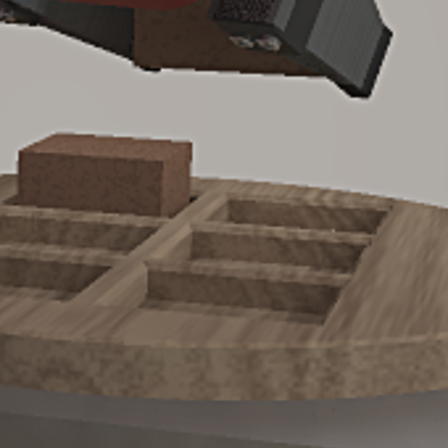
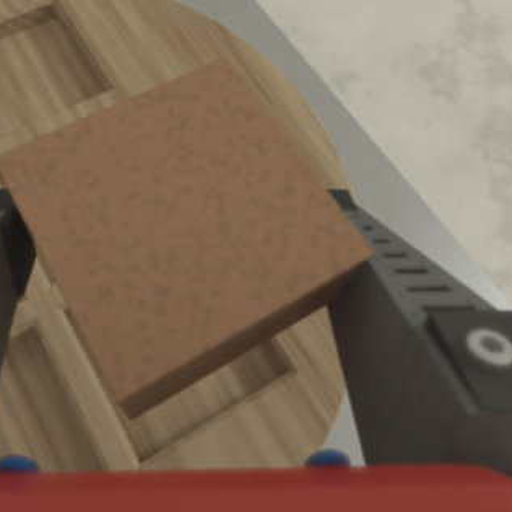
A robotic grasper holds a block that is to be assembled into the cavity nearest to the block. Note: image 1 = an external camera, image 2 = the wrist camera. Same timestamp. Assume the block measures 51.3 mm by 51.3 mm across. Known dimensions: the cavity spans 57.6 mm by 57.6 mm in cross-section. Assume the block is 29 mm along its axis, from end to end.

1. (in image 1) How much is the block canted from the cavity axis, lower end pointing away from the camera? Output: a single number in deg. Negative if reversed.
0.0

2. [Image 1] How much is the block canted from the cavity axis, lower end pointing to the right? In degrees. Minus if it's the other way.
0.0

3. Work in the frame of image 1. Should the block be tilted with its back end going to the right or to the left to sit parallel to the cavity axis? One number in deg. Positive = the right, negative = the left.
0.0

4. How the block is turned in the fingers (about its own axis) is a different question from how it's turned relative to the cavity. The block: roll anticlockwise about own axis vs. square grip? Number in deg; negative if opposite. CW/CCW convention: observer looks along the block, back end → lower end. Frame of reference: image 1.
+29.3

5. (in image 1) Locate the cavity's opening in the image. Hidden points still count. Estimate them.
(226, 291)

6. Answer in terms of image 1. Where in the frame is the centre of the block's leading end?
(244, 64)

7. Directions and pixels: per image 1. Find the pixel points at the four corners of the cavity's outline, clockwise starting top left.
(101, 303), (148, 262), (342, 279), (316, 323)

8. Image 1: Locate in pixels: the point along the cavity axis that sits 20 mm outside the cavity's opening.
(229, 220)

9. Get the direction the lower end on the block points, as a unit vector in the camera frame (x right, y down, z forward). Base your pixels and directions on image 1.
[-0.03, 0.99, 0.14]

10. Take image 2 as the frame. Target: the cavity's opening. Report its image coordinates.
(174, 339)

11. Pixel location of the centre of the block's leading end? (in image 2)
(177, 263)

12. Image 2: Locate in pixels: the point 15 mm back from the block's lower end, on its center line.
(178, 236)

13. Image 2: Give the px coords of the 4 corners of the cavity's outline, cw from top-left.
(61, 308), (203, 234), (290, 370), (139, 463)

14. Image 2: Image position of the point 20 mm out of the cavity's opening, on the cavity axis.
(174, 323)

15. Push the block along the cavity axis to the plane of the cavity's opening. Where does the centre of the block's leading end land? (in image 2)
(176, 332)

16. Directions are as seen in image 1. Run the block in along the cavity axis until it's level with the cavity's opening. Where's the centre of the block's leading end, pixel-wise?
(234, 290)

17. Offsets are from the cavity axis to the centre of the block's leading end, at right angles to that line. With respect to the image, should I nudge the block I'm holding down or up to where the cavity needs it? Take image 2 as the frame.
down

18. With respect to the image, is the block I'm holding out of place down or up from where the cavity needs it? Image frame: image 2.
up

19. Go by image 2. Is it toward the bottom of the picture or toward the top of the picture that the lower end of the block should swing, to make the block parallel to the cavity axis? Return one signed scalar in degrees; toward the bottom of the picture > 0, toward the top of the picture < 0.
0.0
